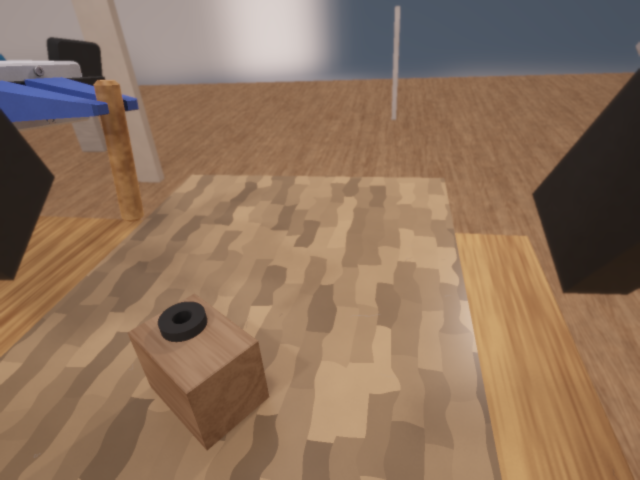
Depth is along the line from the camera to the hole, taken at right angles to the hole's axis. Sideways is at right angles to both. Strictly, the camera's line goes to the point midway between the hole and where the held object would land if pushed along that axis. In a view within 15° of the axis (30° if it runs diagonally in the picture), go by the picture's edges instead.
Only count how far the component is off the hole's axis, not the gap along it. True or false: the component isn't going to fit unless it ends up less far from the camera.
True
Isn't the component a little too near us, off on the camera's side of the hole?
No
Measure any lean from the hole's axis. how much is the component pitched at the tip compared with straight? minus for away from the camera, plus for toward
+5°
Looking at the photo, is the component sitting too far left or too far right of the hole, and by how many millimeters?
Too far left, 7 mm
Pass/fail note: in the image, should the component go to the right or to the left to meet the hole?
To the right
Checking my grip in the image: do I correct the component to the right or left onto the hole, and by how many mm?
Right, 7 mm
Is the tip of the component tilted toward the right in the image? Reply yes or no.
no
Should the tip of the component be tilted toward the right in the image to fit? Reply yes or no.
yes
